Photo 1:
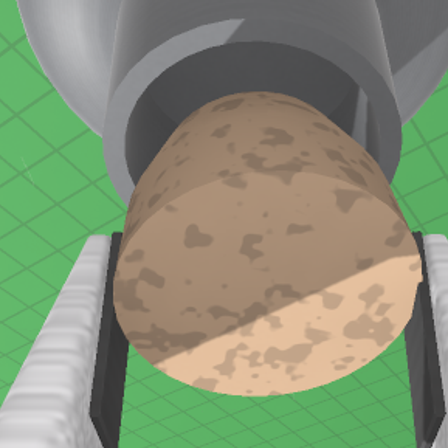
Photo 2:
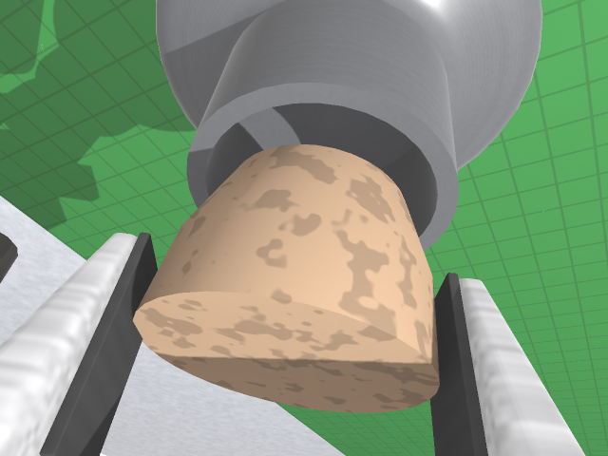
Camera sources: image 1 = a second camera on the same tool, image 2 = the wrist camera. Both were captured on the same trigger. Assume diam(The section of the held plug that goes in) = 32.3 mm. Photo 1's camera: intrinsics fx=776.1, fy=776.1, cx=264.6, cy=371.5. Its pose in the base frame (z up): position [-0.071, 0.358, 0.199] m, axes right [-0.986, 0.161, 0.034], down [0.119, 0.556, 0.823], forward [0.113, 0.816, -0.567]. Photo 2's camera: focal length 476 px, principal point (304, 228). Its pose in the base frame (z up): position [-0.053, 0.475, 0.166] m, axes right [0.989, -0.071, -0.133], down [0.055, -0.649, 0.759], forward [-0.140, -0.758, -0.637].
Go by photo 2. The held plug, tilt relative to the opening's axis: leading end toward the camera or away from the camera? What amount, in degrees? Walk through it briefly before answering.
If it were straight, the held plug would be seen about 48° from end-on
It's seen about 53° from end-on
Its back end leans 53 - 48 = 5° away from the camera, so its leading end points toward the camera
Final answer: 5° toward
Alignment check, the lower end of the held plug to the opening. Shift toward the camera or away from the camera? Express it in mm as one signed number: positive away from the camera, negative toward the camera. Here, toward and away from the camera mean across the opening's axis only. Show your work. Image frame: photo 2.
Photo 2: leading end at (316, 207), opening at (318, 200)
Photo 1: leading end at (254, 178), opening at (253, 157)
Let g be the gap along the axis, d the offset away from photo 2's camera, and s the offset to the right in photo 2
s ≈ -0.1 mm
In photo 2 it looks 1.1 mm out along the axis: 0.73 g + 0.68 d = 1.1
In photo 1 it looks 2.5 mm out along the axis: 0.64 g - 0.77 d - 0.01 s = 2.5
Solving: g = 2.6 mm, d = -1.1 mm
Final answer: 1.1
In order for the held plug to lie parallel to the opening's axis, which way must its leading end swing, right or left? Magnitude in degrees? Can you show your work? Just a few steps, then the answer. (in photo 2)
Leading end at (316, 207)
20 mm back along its center line: (287, 343)
If it were straight, that would be at (296, 337)
The difference has a component of 8.3 px left
At about 8.73 px/mm, that's 8.3 / 8.73 = 1.0 mm
Its back end leans asin(1.0 / 20) = 3° that way, so its leading end points right
Final answer: 3° left
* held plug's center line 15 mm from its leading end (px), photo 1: (263, 254)
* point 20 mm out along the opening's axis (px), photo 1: (257, 272)
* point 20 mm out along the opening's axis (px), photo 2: (299, 322)
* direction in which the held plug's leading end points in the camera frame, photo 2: [0.19, -0.81, 0.56]
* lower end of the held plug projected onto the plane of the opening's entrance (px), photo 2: (319, 194)
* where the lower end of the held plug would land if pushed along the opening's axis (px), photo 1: (253, 164)
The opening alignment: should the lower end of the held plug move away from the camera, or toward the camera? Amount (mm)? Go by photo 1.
1.1 mm toward
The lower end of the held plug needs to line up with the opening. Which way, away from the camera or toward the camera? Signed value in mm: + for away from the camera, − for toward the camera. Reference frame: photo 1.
-1.1
